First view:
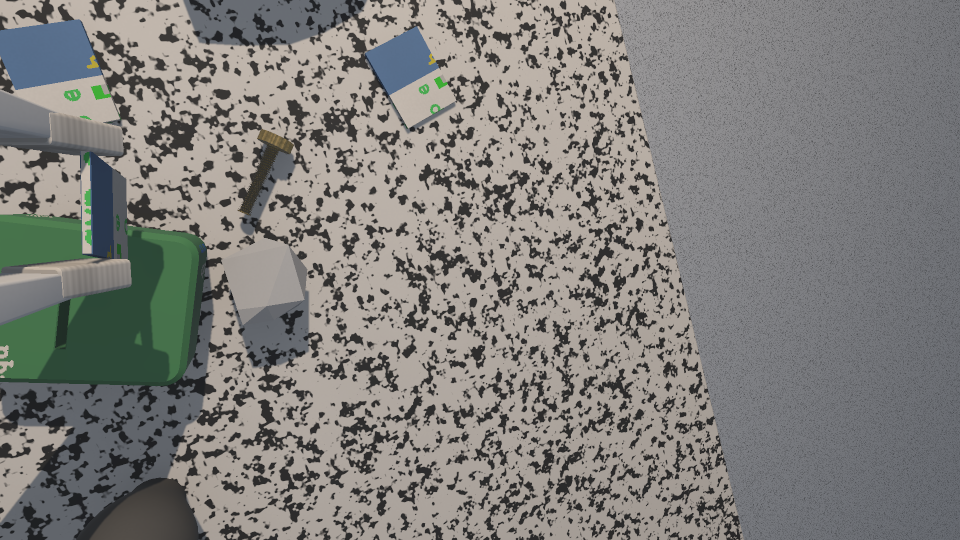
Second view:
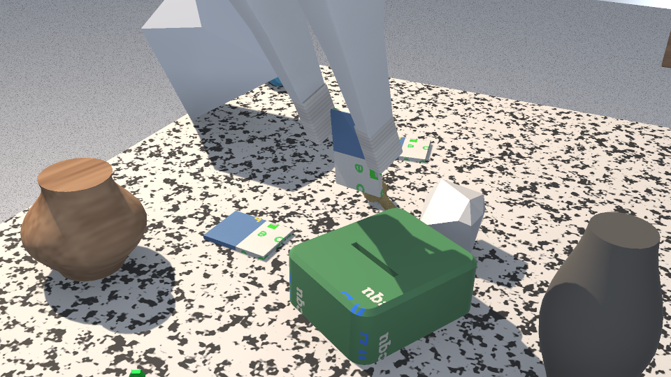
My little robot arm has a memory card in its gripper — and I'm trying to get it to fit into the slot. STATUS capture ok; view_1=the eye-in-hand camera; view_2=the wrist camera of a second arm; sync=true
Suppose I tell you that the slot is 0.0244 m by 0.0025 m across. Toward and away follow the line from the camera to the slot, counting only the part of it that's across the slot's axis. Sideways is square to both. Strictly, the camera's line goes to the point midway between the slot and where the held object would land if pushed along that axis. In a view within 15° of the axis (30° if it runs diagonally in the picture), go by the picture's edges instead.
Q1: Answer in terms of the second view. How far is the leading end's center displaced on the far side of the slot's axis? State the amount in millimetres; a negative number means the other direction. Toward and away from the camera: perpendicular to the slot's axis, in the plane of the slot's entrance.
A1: 32
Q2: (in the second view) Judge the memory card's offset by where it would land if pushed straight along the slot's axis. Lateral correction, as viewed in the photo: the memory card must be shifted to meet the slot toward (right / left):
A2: Right
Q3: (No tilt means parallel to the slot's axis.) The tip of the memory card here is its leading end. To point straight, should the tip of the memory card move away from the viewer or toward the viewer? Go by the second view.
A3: away
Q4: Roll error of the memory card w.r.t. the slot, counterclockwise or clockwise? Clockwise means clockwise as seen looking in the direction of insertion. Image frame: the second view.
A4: Counterclockwise
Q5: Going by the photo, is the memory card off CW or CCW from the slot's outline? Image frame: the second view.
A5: It's off 8° CCW.
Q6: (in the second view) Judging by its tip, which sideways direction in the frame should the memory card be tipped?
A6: Left
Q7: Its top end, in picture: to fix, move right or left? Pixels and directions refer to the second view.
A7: right
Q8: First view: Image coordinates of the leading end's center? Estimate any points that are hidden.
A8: [123, 220]
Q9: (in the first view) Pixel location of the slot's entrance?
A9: [63, 308]
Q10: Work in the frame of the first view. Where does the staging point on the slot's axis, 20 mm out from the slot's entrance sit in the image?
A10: [35, 322]
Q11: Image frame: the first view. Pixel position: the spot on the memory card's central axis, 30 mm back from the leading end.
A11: [89, 203]
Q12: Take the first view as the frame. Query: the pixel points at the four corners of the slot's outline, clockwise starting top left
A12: [62, 267], [73, 268], [65, 349], [54, 348]
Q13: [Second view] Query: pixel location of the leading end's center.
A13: [358, 189]
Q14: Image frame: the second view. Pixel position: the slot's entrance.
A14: [374, 258]
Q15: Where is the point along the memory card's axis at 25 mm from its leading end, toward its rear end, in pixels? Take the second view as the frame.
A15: [354, 130]
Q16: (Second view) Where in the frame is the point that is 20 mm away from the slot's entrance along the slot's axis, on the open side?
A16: [377, 212]
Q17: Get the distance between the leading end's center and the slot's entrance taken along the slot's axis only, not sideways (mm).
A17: 11 mm
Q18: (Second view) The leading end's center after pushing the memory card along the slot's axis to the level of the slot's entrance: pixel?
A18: [358, 212]
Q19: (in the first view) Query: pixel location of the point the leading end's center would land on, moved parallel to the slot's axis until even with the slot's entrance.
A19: [132, 219]
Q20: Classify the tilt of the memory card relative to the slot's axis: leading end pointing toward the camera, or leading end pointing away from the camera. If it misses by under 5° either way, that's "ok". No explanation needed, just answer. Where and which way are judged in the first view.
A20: ok
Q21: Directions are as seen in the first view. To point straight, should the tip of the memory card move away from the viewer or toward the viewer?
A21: toward
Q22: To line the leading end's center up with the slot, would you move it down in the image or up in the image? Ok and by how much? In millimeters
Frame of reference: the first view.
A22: Down, 19 mm
